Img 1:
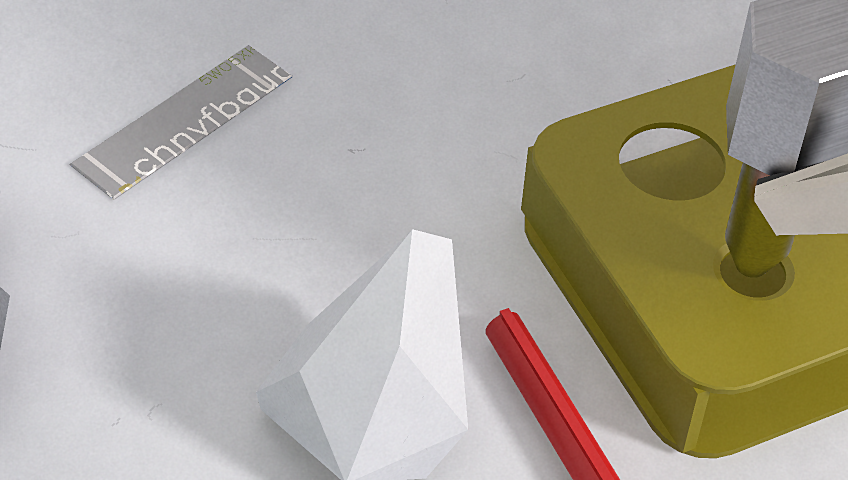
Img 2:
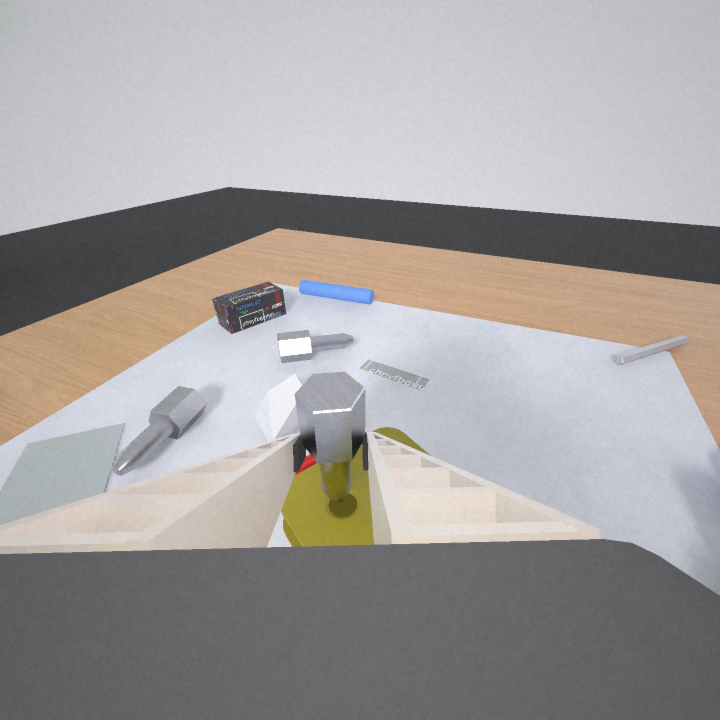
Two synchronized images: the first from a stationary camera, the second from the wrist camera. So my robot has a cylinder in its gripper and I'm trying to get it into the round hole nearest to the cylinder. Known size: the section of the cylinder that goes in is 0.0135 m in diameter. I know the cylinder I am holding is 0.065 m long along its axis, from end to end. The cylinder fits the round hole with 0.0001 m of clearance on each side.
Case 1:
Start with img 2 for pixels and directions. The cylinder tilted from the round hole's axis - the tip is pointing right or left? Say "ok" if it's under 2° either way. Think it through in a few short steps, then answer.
Tip at (337, 496)
50 mm back along its center line: (332, 419)
If it were straight, that would be at (331, 418)
The difference has a component of 0.6 px right
At about 2.56 px/mm, that's 0.6 / 2.56 = 0.2 mm
Its rear end leans asin(0.2 / 50) = 0° that way
Answer: ok
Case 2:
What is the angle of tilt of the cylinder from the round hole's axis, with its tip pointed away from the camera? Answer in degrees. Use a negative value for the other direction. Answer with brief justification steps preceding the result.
If it were straight, the cylinder would be seen about 35° from end-on
It's seen about 35° from end-on
Its rear end leans 35 - 35 = 0°
Answer: 0
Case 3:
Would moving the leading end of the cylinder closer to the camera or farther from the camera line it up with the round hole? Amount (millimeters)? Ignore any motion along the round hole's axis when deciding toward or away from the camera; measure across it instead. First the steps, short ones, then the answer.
Img 2: tip at (337, 496), round hole at (342, 503)
Img 1: tip at (751, 265), round hole at (753, 268)
Let g be the gap along the axis, d the offset away from img 2's camera, and s the offset to the right in img 2
s ≈ -2.4 mm
In img 2 it looks 3.1 mm out along the axis: 0.56 g + 0.83 d + 0.01 s = 3.1
In img 1 it looks 0.6 mm out along the axis: 0.66 g - 0.16 d + 0.73 s = 0.6
Solving: g = 3.8 mm, d = 1.2 mm
Answer: Closer, 1.2 mm
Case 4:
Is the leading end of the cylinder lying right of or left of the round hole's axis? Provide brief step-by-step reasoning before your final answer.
Tip at (337, 496), round hole at (342, 503)
Gap along the axis ≈ 3.7 mm
Pushed straight in, it lands at (337, 501)
Its miss has a component of 5.0 px left
Scale that way ≈ 2.11 px/mm
Offset = 5.0 / 2.11 = 2.4 mm
Answer: Left
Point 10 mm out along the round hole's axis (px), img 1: (762, 237)
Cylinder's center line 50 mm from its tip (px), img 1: (799, 89)
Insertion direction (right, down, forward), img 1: [-0.04, 0.65, 0.75]
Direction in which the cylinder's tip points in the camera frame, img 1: [-0.04, 0.66, 0.75]
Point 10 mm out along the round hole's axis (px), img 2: (342, 489)
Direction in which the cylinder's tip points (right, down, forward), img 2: [0.01, 0.82, 0.57]
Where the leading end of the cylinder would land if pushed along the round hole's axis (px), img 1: (748, 277)
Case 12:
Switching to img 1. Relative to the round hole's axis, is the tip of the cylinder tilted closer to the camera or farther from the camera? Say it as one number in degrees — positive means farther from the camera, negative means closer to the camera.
0
